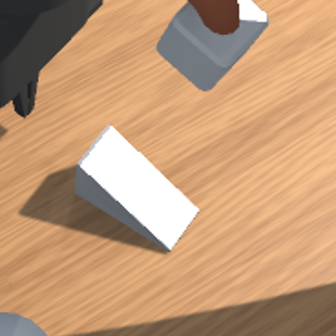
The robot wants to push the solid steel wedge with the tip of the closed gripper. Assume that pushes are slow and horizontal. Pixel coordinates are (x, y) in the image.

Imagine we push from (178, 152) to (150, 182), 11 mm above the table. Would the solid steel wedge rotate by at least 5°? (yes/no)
yes
